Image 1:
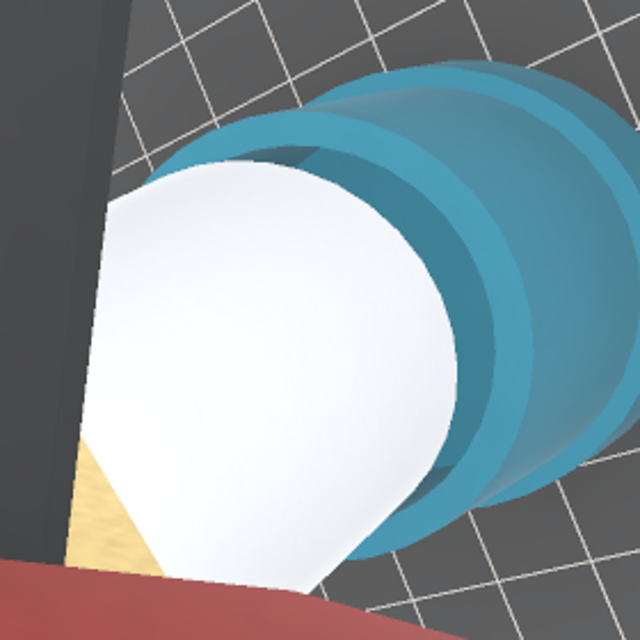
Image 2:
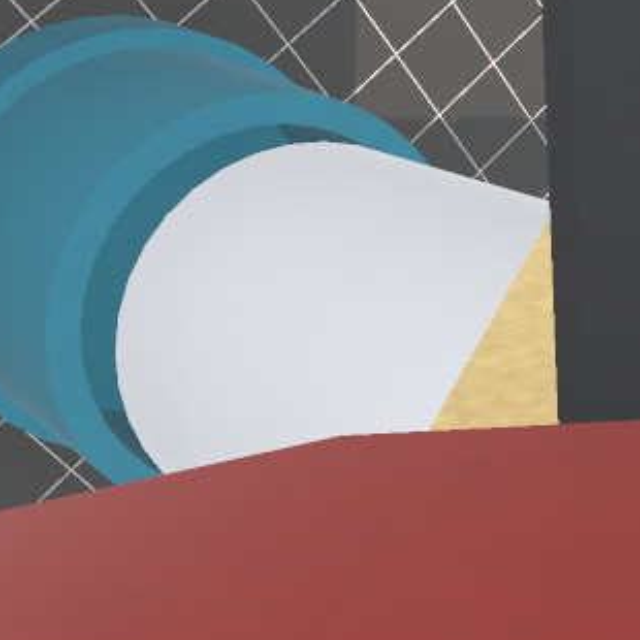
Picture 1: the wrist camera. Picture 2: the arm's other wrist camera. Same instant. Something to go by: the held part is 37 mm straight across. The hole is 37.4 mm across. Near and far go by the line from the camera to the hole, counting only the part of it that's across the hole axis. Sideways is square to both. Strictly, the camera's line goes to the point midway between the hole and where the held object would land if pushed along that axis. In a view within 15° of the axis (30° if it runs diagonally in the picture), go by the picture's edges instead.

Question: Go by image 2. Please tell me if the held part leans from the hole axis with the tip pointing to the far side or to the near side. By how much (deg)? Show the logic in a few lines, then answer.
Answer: Tip at (319, 336)
20 mm back along its center line: (415, 387)
If it were straight, that would be at (434, 400)
The difference has a component of 22.8 px to the near side
At about 9.38 px/mm, that's 22.8 / 9.38 = 2.4 mm
Its tail end leans asin(2.4 / 20) = 7° that way, so its tip points to the far side
Answer: Far side, 7°
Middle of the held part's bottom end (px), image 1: (245, 360)
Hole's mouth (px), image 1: (290, 342)
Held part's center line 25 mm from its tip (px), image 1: (112, 451)
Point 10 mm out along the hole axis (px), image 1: (237, 363)
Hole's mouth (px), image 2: (274, 312)
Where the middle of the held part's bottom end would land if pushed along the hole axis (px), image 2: (275, 312)
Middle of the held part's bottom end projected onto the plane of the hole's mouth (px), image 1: (290, 342)
